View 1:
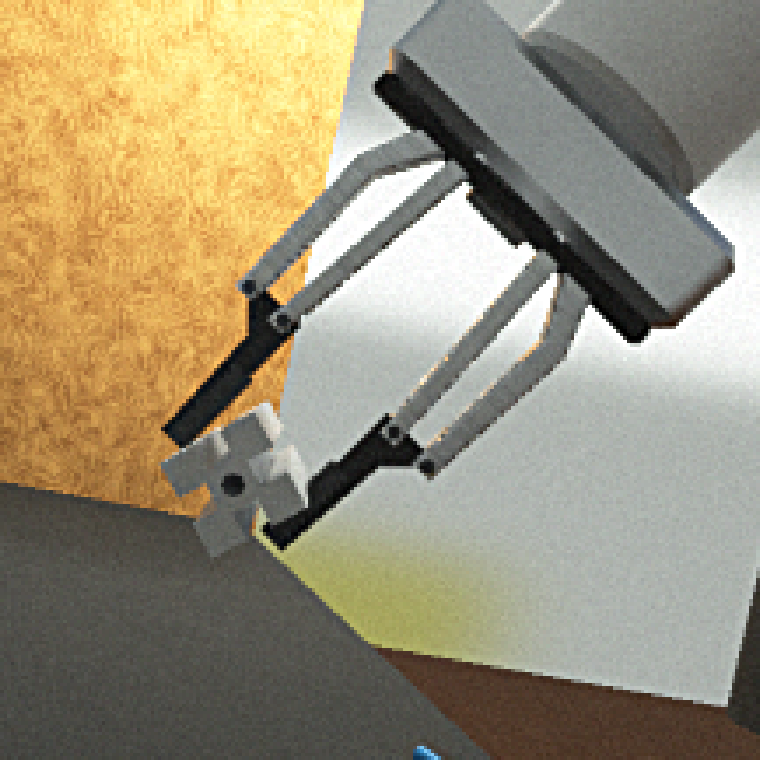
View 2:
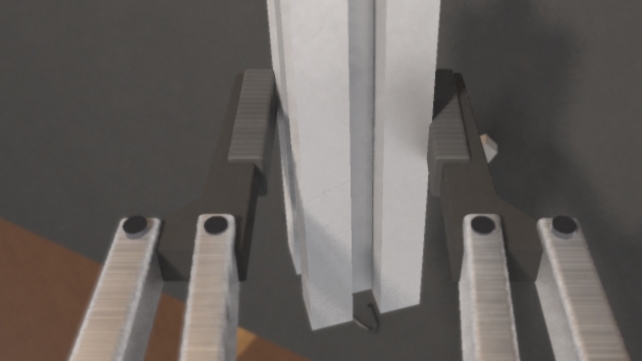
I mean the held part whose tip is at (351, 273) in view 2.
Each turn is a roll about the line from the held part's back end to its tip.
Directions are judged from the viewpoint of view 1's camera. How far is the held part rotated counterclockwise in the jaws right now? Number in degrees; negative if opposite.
-15.7
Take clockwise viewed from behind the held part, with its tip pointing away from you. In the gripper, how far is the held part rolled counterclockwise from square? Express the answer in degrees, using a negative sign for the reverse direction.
15.7
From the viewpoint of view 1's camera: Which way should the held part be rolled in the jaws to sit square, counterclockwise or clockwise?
Counterclockwise
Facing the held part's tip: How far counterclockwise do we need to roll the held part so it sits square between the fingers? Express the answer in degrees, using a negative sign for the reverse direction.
15.7
